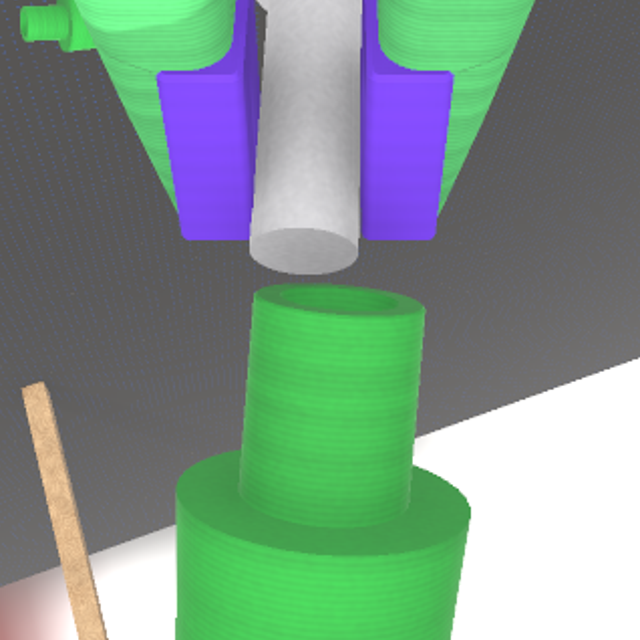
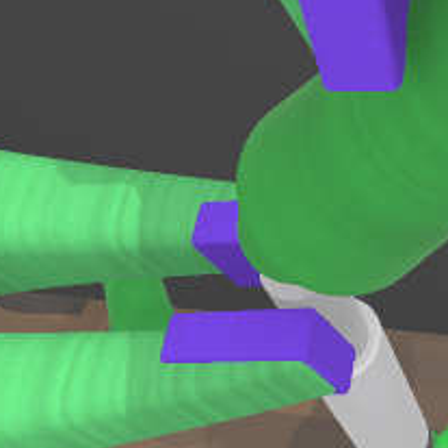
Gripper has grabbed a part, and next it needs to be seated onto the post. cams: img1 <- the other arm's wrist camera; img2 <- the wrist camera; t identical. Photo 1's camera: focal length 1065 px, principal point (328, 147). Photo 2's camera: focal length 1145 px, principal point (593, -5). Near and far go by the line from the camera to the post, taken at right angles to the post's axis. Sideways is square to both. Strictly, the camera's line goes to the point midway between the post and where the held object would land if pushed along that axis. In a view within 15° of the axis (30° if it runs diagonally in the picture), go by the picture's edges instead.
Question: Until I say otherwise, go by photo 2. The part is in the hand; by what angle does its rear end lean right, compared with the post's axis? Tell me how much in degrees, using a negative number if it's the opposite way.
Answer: 24
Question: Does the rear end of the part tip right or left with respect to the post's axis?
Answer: Right
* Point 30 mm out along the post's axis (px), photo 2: (246, 178)
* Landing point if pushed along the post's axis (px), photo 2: (299, 241)
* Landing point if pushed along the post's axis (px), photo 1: (341, 253)
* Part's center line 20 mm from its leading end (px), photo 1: (323, 496)
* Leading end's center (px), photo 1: (339, 298)
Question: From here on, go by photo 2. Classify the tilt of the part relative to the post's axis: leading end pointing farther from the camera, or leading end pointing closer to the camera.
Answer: Farther
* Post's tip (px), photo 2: (295, 264)
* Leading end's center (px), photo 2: (292, 228)
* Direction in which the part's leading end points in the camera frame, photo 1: [0.08, -1.00, -0.04]
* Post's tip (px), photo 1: (303, 252)
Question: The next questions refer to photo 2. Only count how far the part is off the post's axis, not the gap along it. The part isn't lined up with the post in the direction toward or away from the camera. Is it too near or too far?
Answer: Too far
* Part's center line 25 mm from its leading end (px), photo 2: (356, 178)
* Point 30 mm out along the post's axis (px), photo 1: (288, 563)
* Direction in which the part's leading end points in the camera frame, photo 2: [-0.54, 0.42, 0.73]
